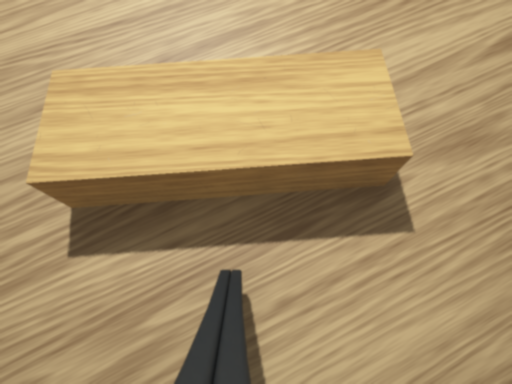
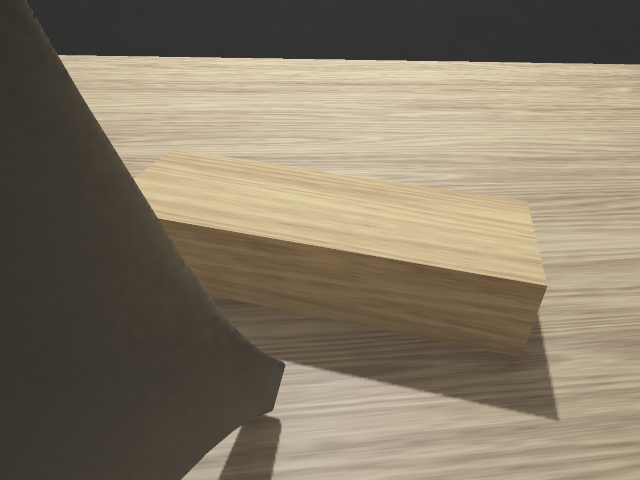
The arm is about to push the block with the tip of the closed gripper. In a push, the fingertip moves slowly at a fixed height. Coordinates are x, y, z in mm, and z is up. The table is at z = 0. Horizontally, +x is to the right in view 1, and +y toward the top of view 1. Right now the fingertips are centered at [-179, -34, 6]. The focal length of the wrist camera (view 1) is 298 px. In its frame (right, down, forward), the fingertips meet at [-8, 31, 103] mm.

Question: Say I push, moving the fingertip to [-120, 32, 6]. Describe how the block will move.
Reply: It slides, and turns counterclockwise by about 20° (seen from above).

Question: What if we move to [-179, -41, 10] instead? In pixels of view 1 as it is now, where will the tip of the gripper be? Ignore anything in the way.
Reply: [230, 301]

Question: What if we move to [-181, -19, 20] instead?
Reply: [223, 228]
